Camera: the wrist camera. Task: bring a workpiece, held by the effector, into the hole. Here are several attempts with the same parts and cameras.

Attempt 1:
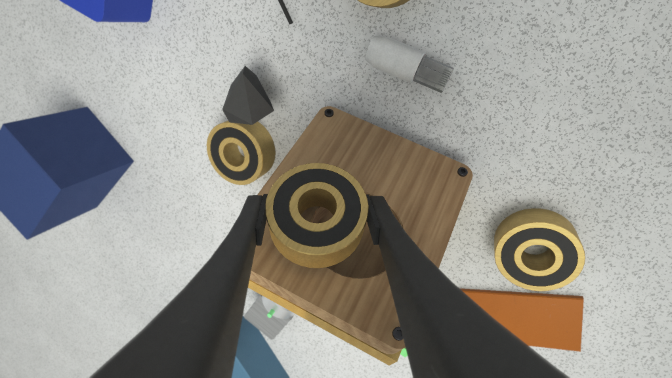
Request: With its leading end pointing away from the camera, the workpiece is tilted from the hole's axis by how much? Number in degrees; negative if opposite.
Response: +1

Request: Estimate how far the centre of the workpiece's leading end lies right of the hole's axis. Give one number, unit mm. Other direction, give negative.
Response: -18

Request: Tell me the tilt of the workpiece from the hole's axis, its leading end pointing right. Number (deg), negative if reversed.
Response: +1

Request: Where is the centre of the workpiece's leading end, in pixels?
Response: (316, 222)

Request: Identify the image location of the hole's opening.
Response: (357, 231)

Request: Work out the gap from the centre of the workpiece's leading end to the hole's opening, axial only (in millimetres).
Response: 5 mm

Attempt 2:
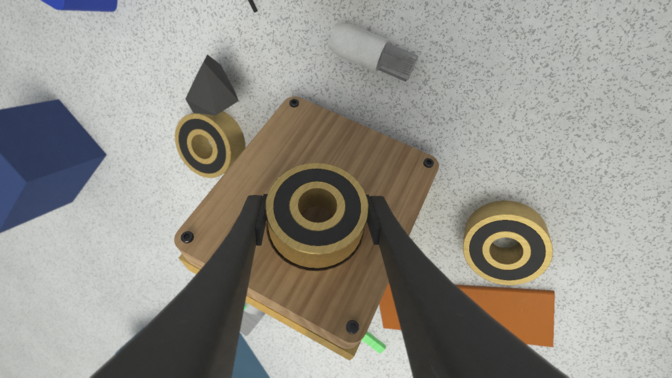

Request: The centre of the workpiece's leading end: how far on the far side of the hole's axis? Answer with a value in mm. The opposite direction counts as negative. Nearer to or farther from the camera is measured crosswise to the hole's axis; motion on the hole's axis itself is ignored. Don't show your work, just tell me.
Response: 0

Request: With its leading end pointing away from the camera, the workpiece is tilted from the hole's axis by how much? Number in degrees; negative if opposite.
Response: 0

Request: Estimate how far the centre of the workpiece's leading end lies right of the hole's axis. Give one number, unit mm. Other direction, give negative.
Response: 0

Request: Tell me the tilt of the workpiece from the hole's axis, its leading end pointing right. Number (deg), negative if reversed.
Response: 0

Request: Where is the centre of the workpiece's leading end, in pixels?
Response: (316, 222)

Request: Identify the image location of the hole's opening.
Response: (316, 223)

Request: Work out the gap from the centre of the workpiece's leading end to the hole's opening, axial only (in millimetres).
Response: 1 mm

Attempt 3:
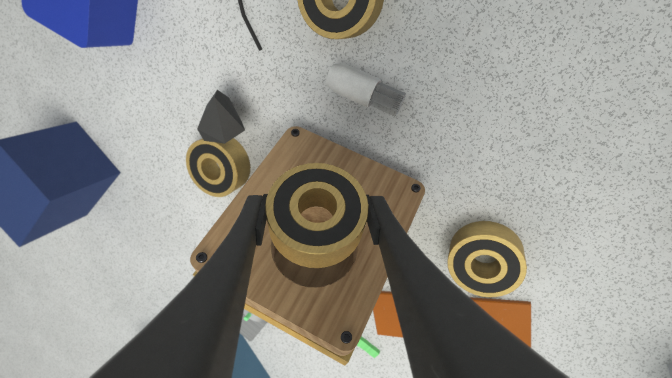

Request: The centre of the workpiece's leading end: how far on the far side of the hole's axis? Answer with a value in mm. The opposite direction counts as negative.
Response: 0

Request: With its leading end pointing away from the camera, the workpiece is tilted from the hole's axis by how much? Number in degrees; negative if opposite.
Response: 0

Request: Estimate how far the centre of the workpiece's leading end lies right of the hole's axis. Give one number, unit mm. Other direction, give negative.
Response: 0

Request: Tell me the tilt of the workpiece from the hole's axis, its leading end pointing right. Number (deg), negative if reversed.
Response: 0

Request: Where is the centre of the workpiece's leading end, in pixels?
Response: (316, 222)

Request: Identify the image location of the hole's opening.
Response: (314, 244)

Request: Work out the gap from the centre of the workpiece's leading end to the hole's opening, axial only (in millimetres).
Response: 25 mm

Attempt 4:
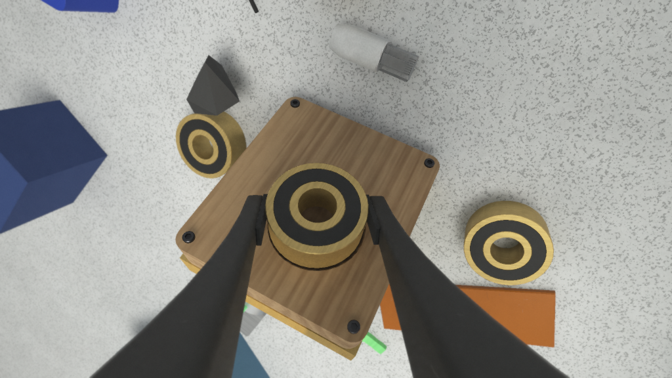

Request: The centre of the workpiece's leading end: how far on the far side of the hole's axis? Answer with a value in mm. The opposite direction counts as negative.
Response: 0

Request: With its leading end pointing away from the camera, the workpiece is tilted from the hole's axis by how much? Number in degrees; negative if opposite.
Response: 0

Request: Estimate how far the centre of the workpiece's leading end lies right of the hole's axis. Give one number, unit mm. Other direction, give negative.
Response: 0

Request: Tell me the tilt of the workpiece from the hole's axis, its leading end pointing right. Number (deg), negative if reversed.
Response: 0

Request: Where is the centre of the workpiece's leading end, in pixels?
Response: (316, 222)

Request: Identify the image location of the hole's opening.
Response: (317, 223)

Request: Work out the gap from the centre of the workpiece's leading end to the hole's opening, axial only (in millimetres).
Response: 1 mm

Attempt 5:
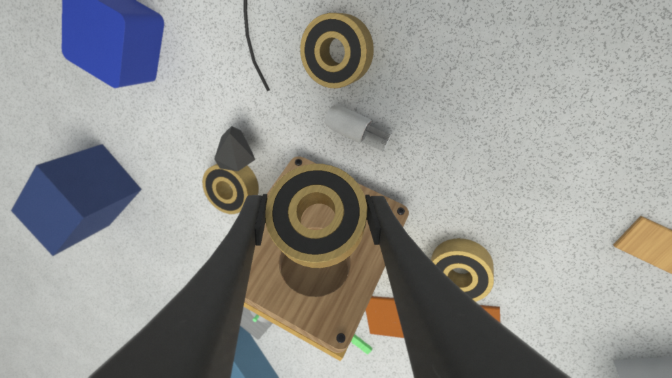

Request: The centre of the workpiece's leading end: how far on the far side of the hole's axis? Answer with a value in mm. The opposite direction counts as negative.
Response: -3

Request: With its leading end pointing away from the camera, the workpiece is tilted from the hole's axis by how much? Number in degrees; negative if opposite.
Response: +11

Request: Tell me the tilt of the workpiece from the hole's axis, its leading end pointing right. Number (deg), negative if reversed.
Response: +5

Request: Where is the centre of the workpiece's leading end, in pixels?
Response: (318, 220)

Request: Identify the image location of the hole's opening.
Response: (315, 260)

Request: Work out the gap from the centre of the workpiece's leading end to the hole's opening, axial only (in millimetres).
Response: 62 mm

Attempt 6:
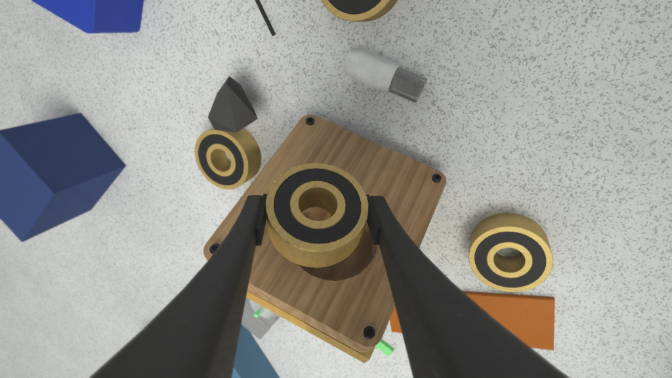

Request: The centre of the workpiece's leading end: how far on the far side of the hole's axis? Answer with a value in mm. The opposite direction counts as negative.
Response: -1

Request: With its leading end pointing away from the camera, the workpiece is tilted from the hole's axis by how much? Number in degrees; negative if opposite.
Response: -3

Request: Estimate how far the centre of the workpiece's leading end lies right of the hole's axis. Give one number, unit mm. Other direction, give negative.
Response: -8

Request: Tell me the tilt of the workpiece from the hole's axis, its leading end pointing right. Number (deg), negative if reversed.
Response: -1

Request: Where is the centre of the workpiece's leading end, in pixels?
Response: (315, 222)

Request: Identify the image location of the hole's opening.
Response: (333, 235)

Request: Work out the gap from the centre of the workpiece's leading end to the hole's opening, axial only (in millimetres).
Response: 15 mm

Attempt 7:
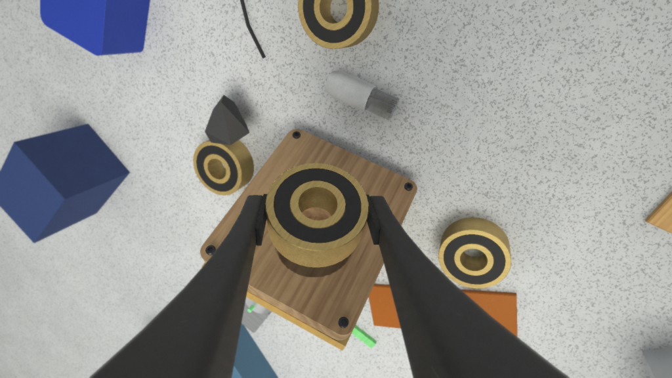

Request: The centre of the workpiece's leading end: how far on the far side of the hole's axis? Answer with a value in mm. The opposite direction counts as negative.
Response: -9

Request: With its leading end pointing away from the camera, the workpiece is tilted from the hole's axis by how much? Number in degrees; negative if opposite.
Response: -4

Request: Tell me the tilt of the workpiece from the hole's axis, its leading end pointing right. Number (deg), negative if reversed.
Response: -1

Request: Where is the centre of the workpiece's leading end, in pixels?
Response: (315, 222)

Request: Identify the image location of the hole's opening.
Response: (314, 238)

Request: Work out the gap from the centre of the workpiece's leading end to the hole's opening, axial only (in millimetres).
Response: 38 mm
